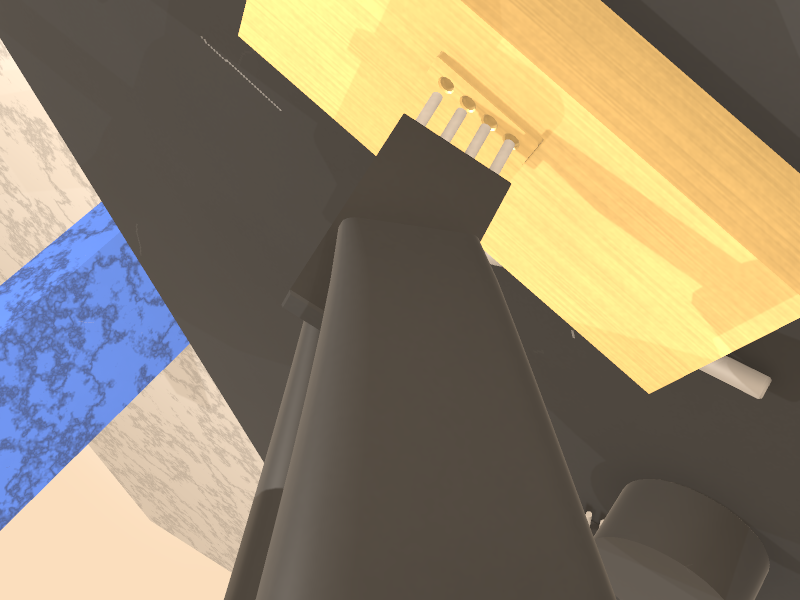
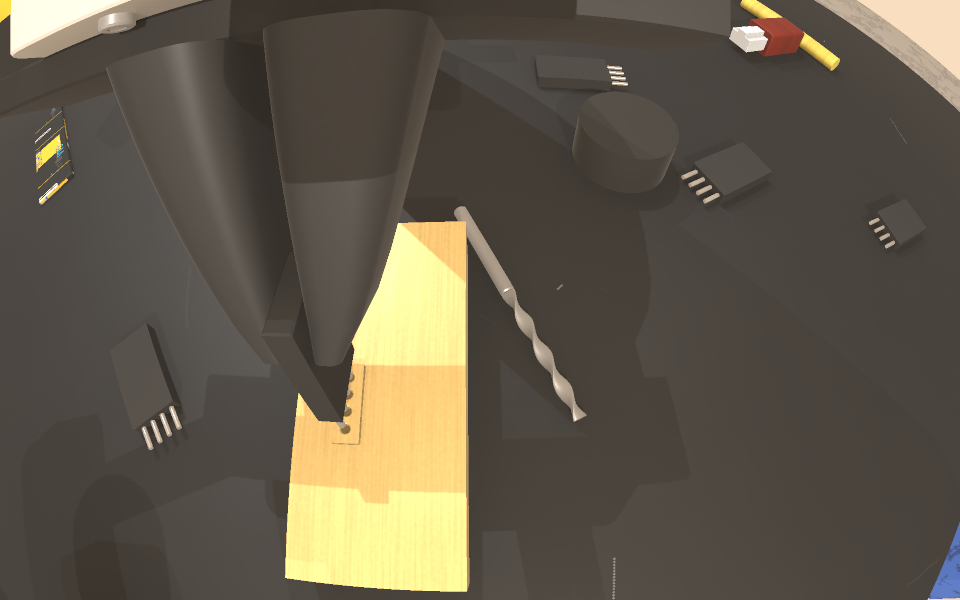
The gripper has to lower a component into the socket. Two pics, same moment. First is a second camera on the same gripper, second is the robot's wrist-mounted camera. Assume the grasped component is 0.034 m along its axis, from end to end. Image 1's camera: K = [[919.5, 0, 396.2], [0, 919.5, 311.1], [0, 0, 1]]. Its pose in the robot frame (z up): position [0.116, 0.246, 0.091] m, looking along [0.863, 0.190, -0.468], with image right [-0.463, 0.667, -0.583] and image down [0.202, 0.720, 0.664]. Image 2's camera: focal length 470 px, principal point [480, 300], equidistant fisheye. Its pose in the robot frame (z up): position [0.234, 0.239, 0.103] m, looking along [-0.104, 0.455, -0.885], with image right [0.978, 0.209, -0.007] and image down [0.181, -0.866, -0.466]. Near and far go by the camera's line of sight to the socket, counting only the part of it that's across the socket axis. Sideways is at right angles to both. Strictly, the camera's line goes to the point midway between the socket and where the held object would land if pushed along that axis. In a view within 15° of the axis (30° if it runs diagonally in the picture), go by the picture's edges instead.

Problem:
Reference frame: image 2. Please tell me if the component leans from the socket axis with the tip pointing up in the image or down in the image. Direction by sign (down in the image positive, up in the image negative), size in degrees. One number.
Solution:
10
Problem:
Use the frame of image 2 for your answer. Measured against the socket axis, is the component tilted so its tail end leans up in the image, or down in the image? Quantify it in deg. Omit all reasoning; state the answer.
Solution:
Up, 10°
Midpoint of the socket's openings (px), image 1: [478, 113]
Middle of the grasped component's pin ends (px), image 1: [473, 119]
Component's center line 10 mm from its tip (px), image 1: [439, 178]
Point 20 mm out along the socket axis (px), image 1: [382, 213]
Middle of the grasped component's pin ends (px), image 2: [345, 400]
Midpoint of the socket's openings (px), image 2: [347, 402]
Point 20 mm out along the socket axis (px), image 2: [313, 368]
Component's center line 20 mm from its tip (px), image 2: [316, 344]
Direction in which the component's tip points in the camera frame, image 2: [0.00, 0.62, 0.79]
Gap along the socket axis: 1.2 mm
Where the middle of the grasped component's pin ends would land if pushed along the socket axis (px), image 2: [347, 401]
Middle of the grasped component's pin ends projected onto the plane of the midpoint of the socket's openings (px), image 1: [479, 114]
